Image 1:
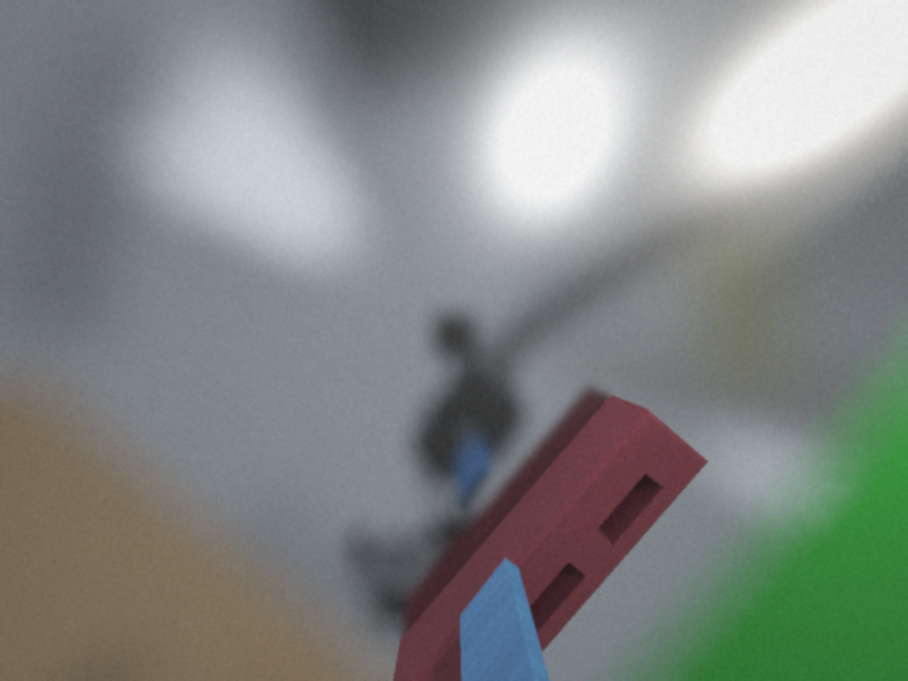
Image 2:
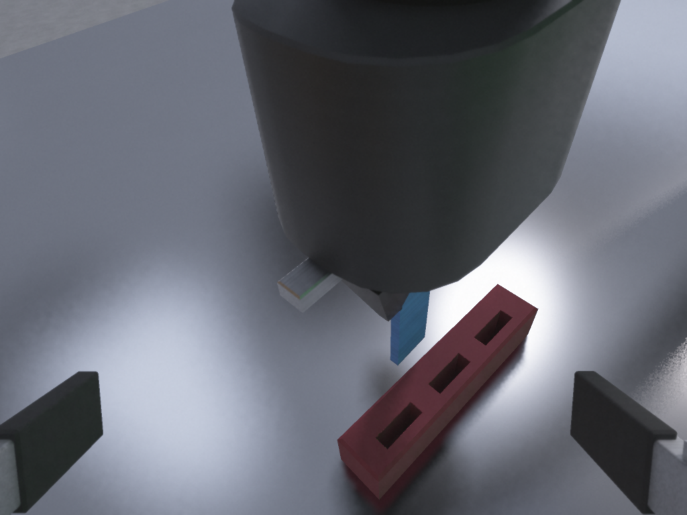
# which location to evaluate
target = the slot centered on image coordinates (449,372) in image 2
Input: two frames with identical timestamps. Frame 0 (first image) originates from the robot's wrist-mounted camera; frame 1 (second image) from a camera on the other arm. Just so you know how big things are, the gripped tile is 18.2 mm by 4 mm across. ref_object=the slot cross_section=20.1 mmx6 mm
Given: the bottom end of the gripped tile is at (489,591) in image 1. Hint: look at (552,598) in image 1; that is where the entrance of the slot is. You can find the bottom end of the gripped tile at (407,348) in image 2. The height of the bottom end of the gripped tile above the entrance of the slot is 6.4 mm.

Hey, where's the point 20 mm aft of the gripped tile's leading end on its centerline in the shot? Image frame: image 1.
(499,667)
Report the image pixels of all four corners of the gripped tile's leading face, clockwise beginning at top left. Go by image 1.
(505,557), (518,567), (472,625), (459,615)
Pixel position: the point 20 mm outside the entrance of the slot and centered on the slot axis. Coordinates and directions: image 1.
(579,669)
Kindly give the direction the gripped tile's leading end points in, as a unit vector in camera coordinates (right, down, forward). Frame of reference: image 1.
[0.00, -0.01, 1.00]
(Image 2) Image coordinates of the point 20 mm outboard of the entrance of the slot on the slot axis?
(454,347)
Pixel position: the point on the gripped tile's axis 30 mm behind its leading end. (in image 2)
(410,305)
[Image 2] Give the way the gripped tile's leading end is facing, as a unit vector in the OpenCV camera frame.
[0.06, 0.67, 0.74]
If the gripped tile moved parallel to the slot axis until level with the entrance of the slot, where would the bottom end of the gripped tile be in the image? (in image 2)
(407,356)
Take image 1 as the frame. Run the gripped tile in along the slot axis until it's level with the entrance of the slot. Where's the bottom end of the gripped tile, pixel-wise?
(486,573)
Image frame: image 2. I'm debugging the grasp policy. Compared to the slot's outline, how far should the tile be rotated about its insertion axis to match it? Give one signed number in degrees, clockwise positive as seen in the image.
3°
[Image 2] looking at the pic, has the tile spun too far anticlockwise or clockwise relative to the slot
anticlockwise
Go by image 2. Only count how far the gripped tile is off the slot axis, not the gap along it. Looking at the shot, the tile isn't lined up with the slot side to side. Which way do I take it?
Right
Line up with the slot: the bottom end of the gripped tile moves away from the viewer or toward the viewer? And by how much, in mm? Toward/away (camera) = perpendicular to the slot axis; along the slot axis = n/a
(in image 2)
Toward, 4 mm
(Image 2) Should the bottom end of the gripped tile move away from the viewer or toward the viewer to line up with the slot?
Toward
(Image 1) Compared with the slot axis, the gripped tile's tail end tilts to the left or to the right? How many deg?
0 deg
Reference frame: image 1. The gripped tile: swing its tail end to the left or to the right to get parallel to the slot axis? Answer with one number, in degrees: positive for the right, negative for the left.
0
